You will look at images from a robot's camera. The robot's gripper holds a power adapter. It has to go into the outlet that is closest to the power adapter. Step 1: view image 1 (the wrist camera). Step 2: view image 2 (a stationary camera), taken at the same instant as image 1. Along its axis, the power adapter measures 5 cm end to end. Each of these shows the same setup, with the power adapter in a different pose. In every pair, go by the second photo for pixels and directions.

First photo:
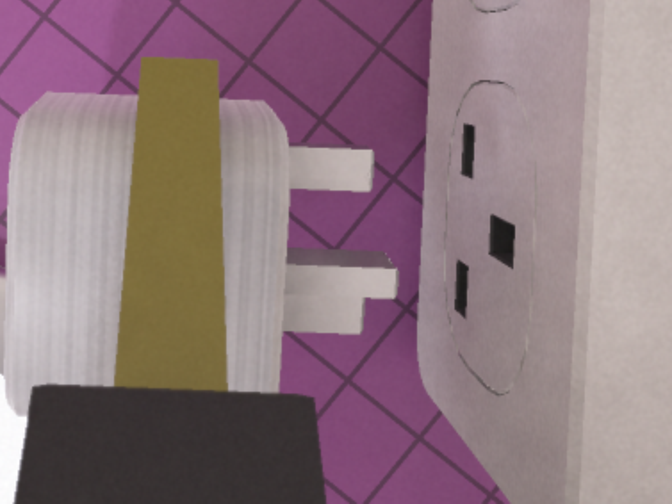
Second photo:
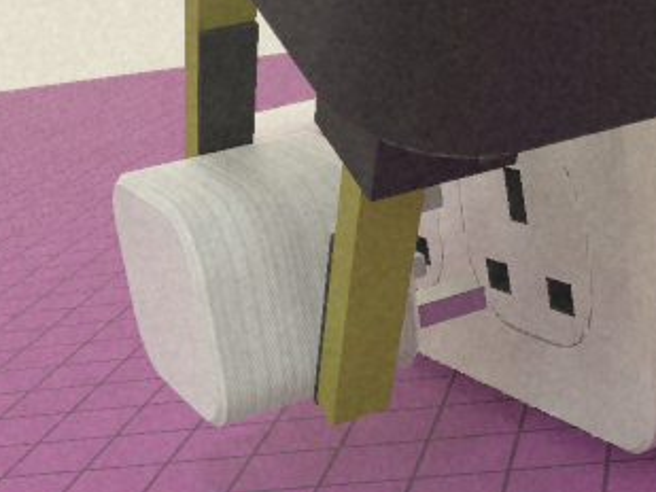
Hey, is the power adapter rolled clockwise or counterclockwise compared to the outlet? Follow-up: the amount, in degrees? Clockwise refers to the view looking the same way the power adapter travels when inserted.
Clockwise, 5°

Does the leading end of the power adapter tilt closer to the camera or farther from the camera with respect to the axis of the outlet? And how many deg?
0°

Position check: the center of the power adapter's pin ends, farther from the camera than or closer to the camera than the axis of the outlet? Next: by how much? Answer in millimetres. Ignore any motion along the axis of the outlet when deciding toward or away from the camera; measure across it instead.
Closer, 5.0 mm

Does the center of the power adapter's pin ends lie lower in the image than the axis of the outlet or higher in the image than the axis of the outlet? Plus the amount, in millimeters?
Higher, 5.8 mm

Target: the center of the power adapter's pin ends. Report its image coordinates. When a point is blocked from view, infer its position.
(441, 223)

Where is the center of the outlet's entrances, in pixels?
(521, 235)

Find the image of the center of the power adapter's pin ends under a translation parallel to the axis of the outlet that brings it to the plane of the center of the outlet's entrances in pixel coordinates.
(525, 200)

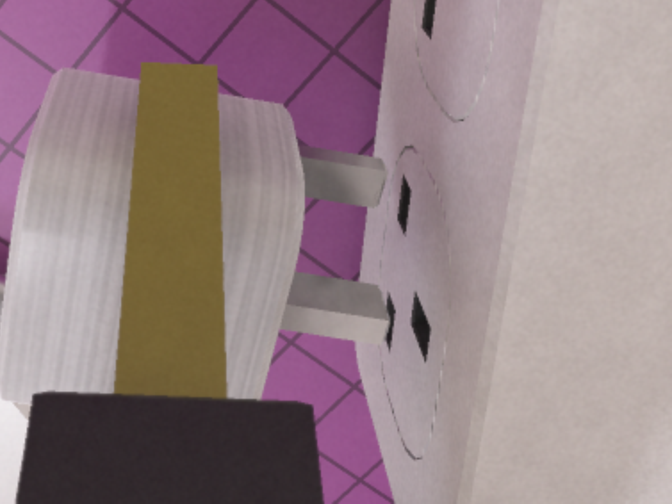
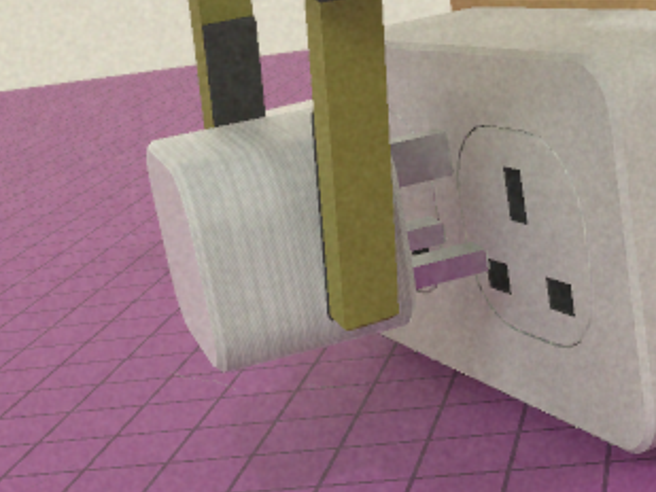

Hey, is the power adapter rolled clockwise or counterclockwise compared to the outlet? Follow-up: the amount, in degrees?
Clockwise, 2°

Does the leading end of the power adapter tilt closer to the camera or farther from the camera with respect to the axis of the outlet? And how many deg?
Closer, 8°

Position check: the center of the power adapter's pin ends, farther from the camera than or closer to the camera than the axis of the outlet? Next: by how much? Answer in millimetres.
Farther, 5.5 mm

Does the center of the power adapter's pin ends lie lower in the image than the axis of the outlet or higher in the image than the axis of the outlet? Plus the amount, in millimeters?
Higher, 10.9 mm

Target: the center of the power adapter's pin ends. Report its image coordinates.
(453, 191)

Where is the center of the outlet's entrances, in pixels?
(521, 235)

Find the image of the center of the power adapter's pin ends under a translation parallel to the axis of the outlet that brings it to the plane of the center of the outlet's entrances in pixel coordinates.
(491, 181)

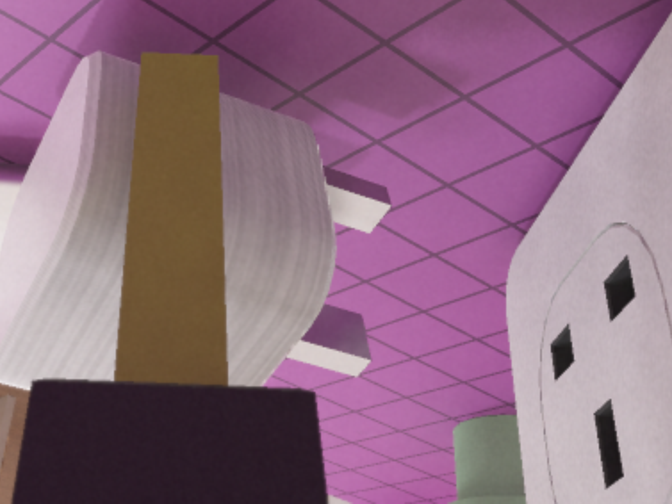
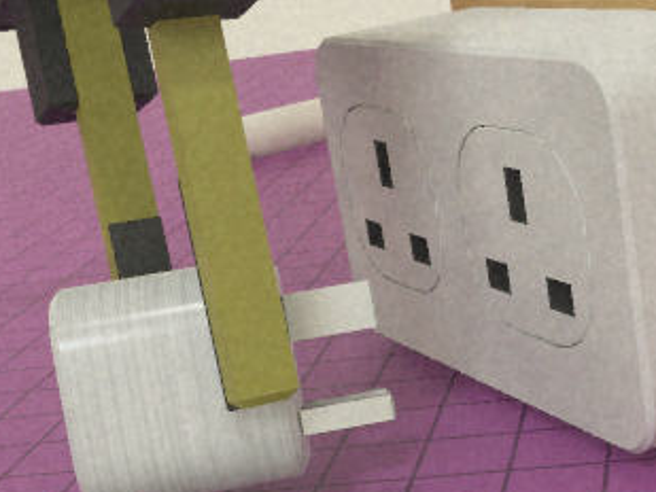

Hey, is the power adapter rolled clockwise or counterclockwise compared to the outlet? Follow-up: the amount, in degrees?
Counterclockwise, 16°

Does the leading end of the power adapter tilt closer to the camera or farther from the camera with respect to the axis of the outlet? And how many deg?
Closer, 20°

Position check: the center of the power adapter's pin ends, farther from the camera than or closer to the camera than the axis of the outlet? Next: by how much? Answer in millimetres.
Closer, 1.8 mm

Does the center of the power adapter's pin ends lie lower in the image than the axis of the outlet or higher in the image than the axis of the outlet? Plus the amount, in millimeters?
Lower, 11.6 mm

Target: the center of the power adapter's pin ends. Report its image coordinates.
(382, 346)

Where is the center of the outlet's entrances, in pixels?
(521, 235)

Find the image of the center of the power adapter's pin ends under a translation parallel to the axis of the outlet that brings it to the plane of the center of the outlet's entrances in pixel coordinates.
(543, 296)
